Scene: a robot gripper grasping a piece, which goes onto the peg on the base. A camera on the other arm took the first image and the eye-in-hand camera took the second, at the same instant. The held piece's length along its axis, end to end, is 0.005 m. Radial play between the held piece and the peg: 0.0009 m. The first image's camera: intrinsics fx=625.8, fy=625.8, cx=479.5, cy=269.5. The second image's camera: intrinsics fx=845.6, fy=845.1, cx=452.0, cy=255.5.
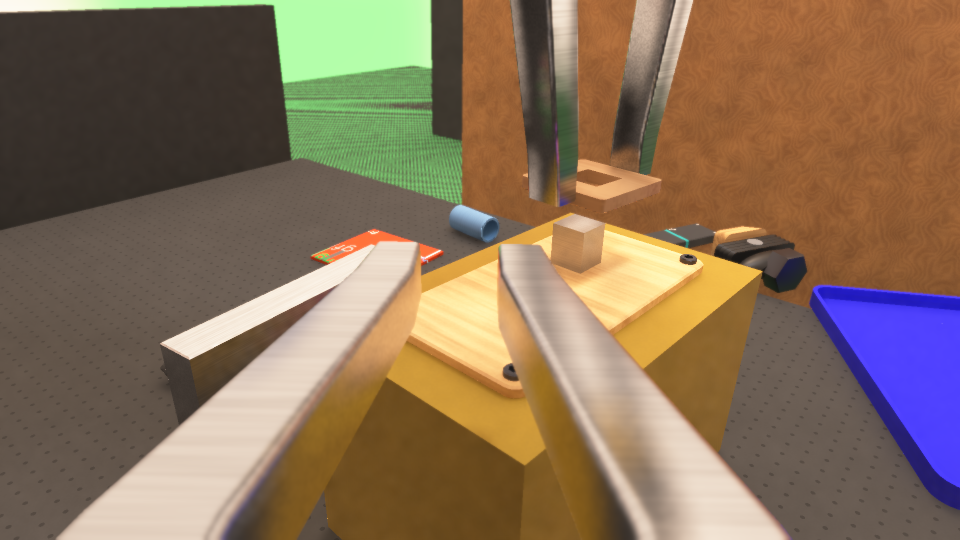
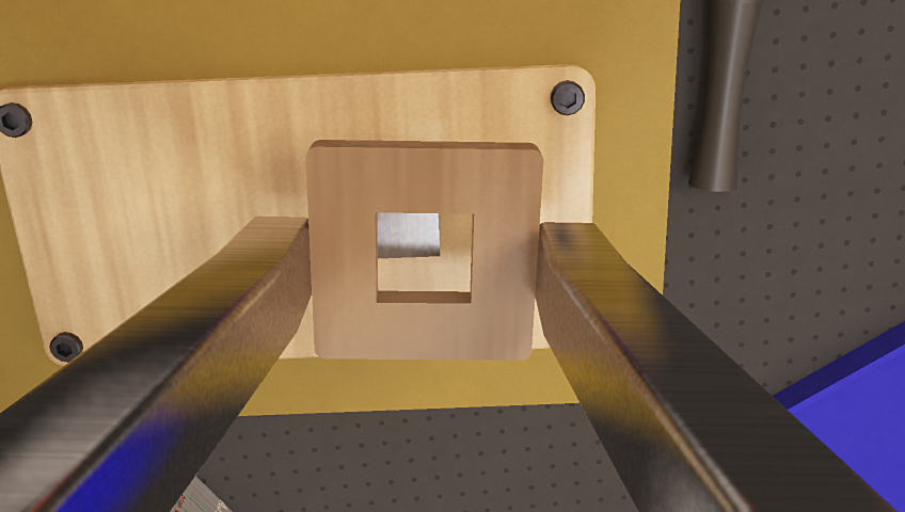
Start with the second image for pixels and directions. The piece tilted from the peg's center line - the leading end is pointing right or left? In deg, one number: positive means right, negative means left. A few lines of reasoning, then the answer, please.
Leading end at [424, 248]
10 mm back along its center line: [424, 271]
If it were straight, that would be at [423, 271]
The difference has a component of 0.9 px right
At about 6.48 px/mm, that's 0.9 / 6.48 = 0.1 mm
Its tail end leans asin(0.1 / 10) = 1° that way, so its leading end points left
Answer: -1
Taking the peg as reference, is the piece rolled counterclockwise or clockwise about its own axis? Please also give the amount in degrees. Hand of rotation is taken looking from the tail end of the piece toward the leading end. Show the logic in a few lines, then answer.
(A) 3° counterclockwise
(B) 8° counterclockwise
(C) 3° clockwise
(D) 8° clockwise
Across its leading end, its midline runs from [314, 247] to [534, 249]
Matched to the peg, that would run from [314, 253] to [534, 243]
So it's rolled about 3° clockwise
Answer: C
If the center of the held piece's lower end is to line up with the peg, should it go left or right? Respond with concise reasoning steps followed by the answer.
Leading end at [424, 248], peg at [400, 222]
Gap along the axis ≈ 11.7 mm
Pushed straight on, it lands at [425, 224]
Its miss has a component of 25.7 px right
Scale that way ≈ 5.63 px/mm
Offset = 25.7 / 5.63 = 4.6 mm
Answer: Left
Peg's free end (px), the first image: [579, 223]
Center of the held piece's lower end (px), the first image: [590, 190]
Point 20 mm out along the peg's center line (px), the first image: [584, 170]
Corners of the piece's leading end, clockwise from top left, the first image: [519, 187], [581, 170], [661, 192], [601, 214]
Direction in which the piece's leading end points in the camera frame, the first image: [-0.03, 0.91, 0.42]
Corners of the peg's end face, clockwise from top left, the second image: [358, 187], [436, 184], [440, 256], [364, 259]
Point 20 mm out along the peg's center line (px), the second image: [394, 265]
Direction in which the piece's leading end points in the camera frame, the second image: [-0.02, -0.37, 0.93]
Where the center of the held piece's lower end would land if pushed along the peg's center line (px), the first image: [587, 220]
